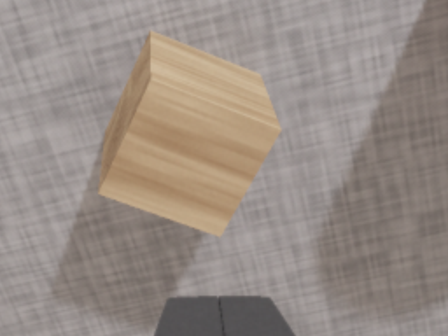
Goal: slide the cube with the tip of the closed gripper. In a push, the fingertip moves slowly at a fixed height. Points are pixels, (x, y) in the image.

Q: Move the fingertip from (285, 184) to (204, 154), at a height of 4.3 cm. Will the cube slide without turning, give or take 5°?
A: Yes
